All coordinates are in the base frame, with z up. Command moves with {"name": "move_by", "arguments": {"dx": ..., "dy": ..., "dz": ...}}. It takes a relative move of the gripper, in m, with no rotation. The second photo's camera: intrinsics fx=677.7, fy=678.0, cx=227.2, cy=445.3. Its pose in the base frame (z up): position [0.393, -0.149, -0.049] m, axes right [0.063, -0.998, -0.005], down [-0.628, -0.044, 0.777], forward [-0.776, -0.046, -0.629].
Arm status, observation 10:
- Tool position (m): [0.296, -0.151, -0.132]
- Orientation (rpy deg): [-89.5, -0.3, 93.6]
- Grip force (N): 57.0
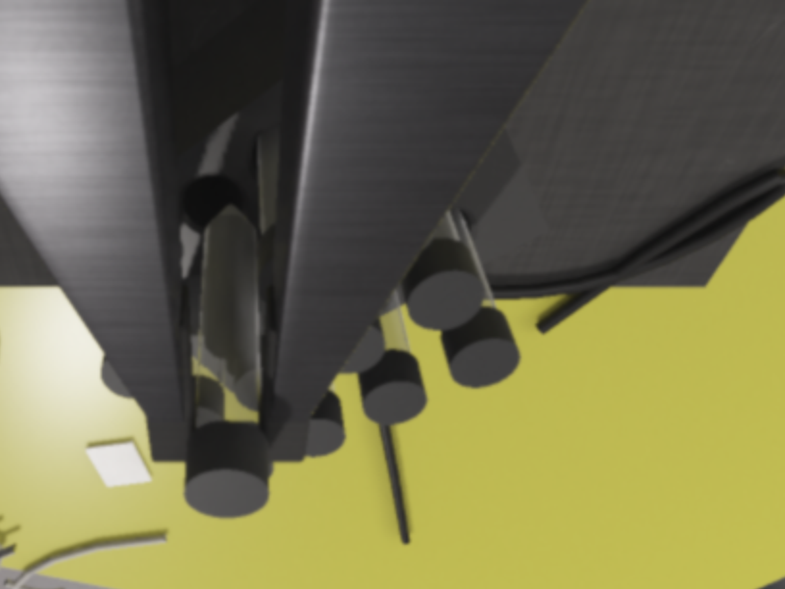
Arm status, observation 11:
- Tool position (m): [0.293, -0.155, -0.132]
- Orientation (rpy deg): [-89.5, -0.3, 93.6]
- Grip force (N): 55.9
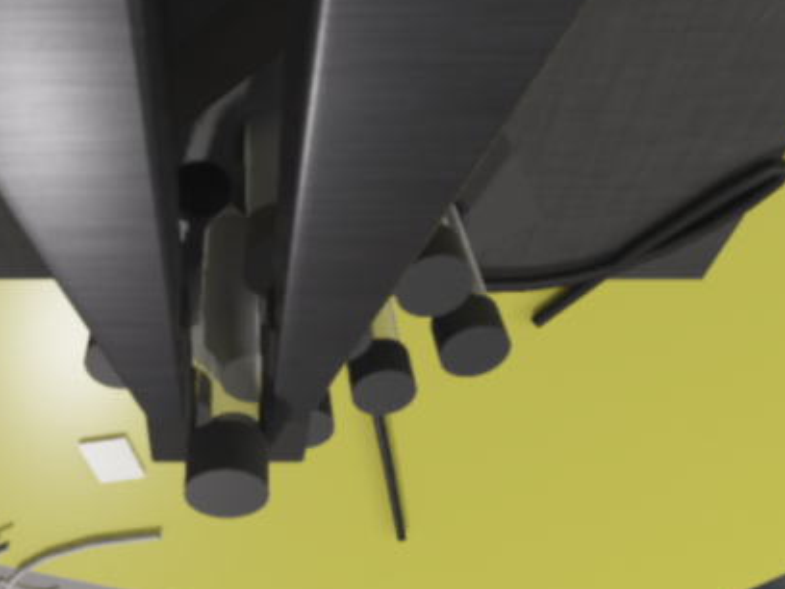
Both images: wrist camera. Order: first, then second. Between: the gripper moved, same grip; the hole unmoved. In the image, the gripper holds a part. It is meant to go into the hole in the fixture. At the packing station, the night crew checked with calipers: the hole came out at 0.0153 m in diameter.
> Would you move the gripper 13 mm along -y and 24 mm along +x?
{"name": "move_by", "arguments": {"dx": 0.024, "dy": -0.013, "dz": 0.000}}
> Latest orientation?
[-89.5, -0.3, 93.6]
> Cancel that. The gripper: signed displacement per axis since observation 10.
[-0.003, -0.004, 0.000]
